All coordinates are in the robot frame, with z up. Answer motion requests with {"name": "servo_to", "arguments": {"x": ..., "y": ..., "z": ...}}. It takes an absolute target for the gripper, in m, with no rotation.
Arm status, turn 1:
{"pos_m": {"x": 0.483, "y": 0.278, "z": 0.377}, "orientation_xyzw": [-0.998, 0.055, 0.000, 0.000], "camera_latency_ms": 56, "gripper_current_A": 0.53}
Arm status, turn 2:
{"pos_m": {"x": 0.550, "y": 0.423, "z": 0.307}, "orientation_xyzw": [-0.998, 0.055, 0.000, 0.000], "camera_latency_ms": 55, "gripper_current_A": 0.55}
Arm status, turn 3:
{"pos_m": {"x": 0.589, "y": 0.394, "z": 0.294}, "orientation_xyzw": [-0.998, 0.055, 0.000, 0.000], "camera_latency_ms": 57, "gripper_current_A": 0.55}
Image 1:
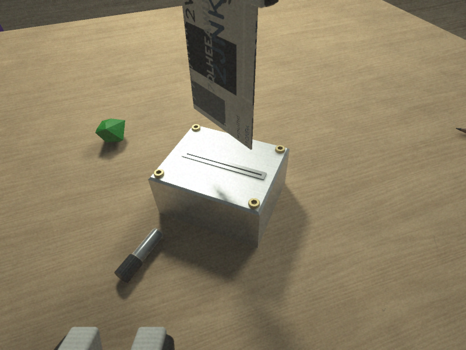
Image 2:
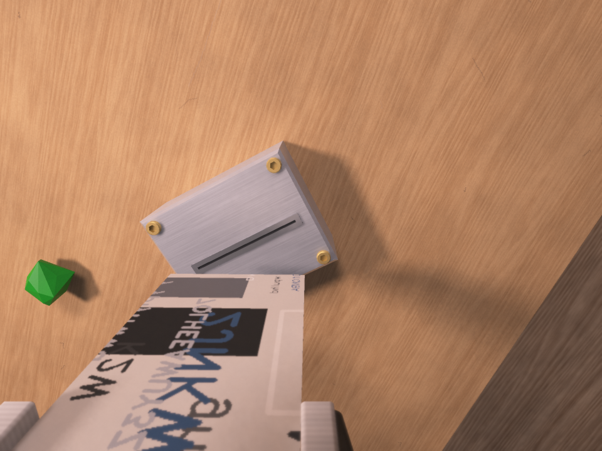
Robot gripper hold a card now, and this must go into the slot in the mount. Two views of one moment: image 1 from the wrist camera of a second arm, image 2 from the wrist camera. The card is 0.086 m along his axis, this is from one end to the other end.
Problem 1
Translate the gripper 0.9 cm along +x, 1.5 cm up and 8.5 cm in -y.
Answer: {"name": "servo_to", "arguments": {"x": 0.598, "y": 0.309, "z": 0.309}}
